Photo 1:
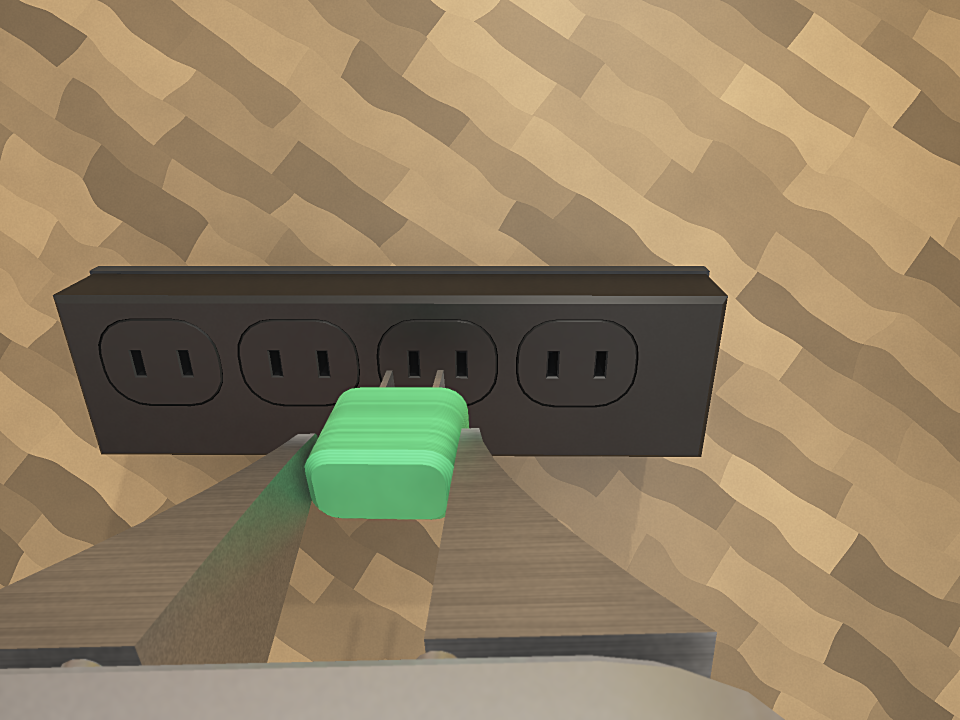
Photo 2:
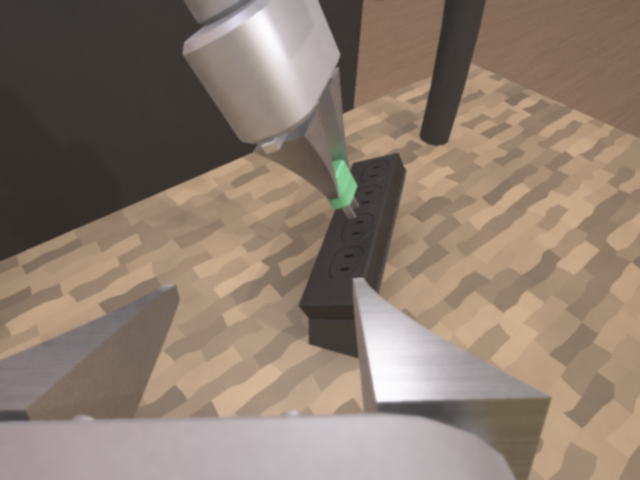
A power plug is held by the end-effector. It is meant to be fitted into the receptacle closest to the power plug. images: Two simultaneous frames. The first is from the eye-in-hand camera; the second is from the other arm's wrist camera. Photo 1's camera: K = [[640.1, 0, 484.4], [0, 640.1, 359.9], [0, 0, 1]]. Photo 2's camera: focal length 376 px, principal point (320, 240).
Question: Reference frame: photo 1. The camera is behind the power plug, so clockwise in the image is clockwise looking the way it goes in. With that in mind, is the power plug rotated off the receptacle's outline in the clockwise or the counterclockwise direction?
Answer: It's rotated off in the counterclockwise direction.
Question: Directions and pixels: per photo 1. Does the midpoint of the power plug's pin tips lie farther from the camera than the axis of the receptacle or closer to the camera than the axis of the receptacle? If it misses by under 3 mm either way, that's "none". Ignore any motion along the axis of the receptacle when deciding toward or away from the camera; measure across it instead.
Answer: none
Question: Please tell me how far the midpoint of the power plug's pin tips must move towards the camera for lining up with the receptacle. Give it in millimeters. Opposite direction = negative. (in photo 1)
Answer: -0.1
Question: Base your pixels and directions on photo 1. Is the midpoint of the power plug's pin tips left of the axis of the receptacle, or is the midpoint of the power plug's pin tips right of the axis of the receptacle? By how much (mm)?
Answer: left, 4.4 mm
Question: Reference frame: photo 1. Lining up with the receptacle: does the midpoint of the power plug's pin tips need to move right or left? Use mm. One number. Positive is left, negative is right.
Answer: -4.4
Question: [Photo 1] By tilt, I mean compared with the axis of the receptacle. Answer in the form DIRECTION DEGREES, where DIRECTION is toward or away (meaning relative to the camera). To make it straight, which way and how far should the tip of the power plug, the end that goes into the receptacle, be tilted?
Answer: away 4
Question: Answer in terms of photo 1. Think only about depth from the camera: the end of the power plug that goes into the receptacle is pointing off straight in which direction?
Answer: Toward the camera
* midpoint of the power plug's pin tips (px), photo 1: (416, 380)
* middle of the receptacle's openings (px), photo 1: (437, 364)
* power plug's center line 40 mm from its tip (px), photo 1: (381, 485)
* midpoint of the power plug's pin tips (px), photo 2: (354, 213)
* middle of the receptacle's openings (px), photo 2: (357, 227)
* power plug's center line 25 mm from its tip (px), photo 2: (340, 188)
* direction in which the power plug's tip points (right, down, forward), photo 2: [0.47, 0.71, 0.52]
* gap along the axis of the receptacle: 11.6 mm
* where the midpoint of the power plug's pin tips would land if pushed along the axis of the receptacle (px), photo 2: (359, 223)
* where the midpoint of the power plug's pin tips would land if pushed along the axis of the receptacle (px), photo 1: (421, 360)
